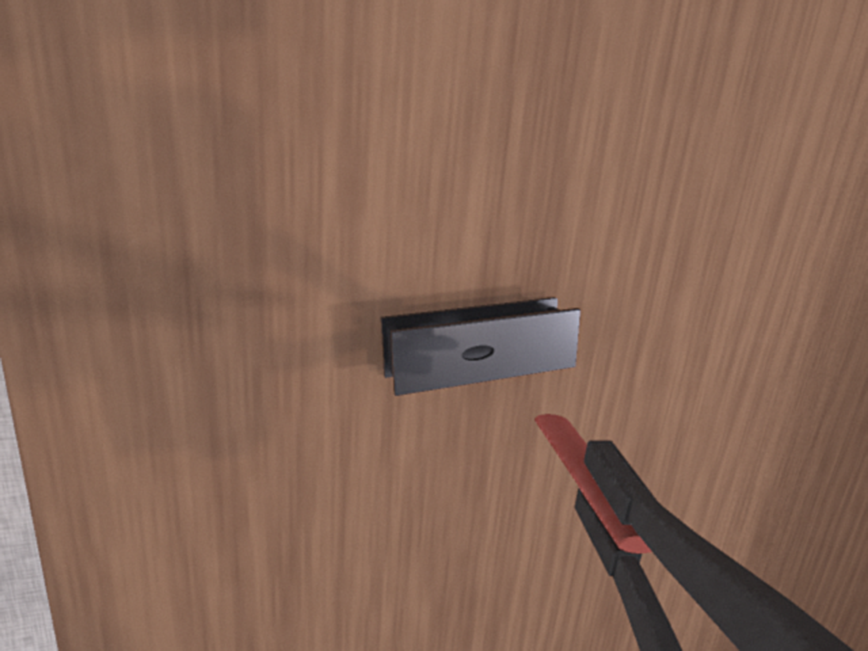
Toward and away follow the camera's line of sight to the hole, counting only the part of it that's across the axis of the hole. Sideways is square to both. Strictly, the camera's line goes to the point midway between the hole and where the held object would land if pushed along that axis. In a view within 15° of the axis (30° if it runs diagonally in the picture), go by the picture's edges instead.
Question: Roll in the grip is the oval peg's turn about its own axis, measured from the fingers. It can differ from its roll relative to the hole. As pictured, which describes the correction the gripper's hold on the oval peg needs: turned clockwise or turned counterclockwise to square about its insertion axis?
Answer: It needs to be turned counterclockwise.
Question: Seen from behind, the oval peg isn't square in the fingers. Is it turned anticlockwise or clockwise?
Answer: clockwise
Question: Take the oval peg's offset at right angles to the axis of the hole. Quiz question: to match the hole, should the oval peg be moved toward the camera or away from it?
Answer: Toward it
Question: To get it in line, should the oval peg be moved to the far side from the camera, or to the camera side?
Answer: To the camera side, 3 mm.
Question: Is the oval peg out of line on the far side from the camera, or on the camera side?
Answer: On the far side from the camera, 3 mm.
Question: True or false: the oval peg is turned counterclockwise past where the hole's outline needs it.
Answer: False
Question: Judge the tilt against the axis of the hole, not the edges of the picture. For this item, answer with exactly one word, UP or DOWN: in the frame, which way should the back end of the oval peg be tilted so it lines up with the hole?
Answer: UP
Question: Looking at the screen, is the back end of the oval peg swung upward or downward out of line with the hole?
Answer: downward
